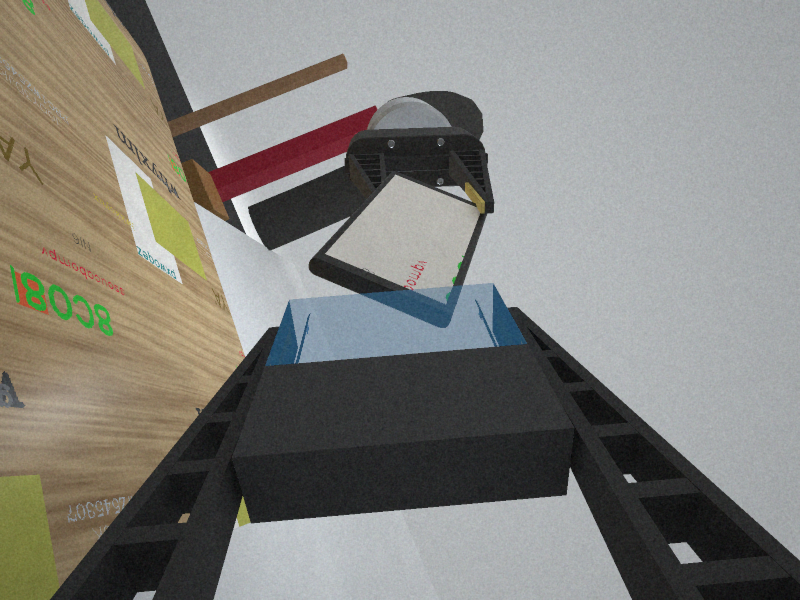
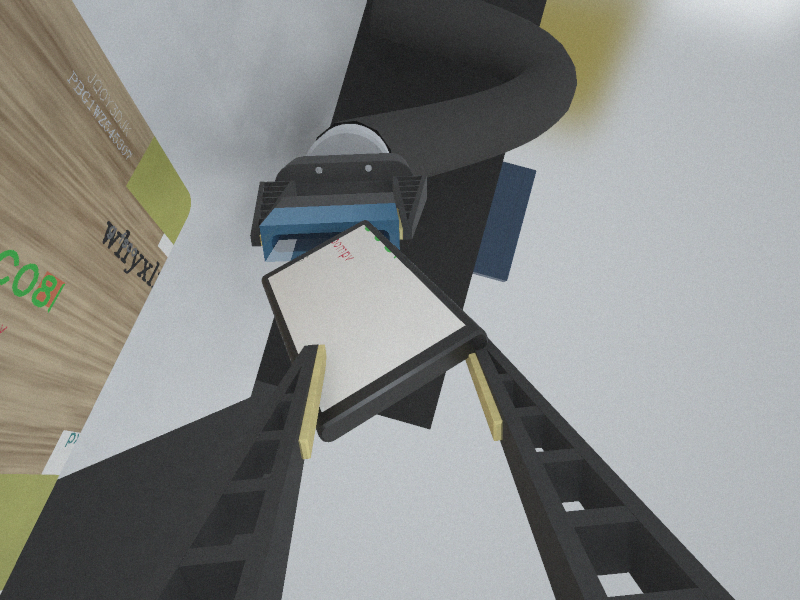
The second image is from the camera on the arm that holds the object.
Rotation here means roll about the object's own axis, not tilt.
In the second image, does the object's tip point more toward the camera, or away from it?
away
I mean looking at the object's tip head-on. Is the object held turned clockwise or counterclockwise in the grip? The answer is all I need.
clockwise
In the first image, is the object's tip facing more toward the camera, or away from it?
toward
